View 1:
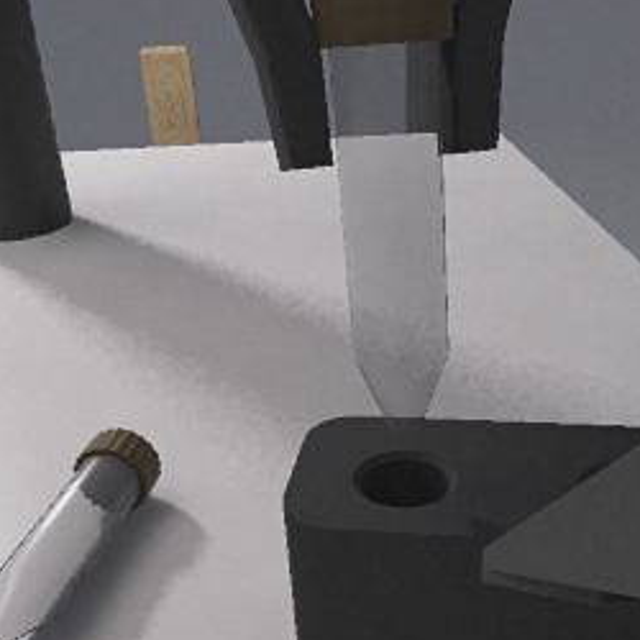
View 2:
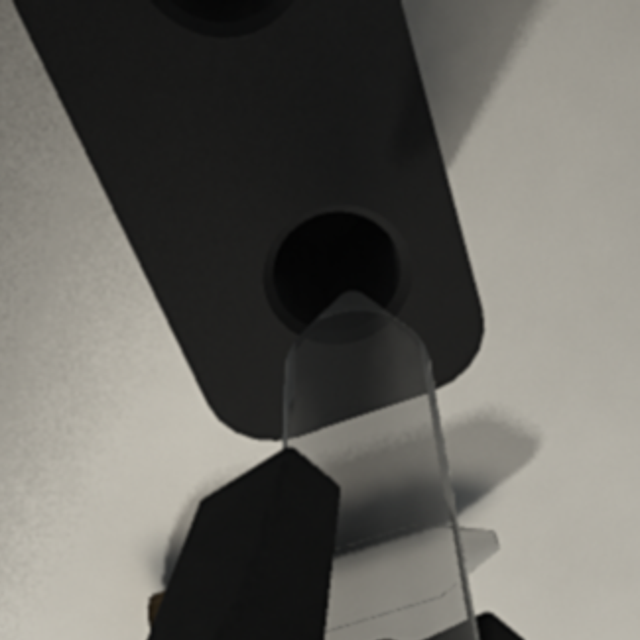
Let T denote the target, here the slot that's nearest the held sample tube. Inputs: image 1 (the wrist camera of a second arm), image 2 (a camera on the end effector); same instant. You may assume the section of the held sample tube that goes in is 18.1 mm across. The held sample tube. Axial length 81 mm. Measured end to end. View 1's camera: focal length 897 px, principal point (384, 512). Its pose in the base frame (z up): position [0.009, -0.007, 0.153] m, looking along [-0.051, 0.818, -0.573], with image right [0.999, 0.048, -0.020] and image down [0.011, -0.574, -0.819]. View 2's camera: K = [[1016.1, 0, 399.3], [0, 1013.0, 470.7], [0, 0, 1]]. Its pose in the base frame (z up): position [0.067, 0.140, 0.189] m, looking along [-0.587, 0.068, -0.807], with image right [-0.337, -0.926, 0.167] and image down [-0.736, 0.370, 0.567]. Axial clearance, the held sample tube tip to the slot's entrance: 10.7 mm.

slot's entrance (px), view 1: (405, 477)
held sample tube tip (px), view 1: (406, 434)
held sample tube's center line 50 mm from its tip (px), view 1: (390, 165)
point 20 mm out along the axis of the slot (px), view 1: (404, 390)
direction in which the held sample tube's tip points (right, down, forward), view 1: [0.07, 0.88, 0.47]
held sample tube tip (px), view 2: (352, 305)
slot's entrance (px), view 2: (338, 277)
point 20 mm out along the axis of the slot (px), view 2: (357, 341)
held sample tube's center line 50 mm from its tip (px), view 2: (373, 569)
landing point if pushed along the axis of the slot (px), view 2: (343, 273)
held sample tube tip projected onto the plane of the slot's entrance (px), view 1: (406, 479)
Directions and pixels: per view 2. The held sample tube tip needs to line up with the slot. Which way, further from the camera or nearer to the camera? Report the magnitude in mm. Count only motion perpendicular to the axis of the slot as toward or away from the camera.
further, 0.4 mm
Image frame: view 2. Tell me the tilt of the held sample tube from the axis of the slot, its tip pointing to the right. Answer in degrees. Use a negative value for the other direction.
6.3
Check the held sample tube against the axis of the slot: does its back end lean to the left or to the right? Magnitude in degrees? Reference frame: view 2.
left, 6.3 degrees
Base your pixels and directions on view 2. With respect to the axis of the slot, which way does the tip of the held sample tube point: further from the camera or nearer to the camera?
nearer
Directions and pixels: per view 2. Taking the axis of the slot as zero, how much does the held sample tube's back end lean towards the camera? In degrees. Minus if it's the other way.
-3.7
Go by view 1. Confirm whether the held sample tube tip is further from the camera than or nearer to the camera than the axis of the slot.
nearer
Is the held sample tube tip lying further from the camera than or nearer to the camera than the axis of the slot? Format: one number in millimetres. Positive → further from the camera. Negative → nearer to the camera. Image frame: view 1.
-0.8
